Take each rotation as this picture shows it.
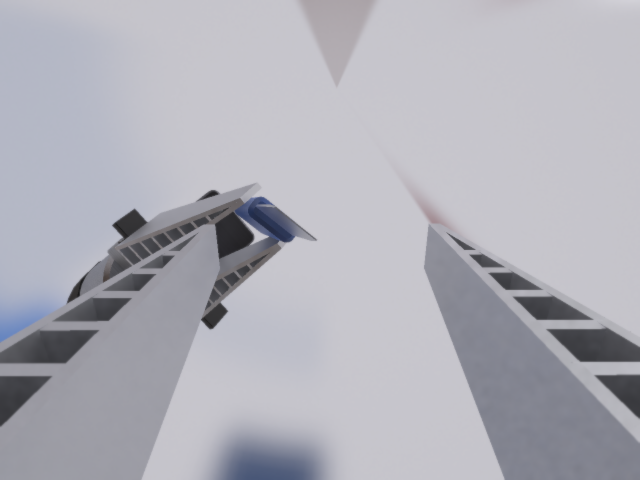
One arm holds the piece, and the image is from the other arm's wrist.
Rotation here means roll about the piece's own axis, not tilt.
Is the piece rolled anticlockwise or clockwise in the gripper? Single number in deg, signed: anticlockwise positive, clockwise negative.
13
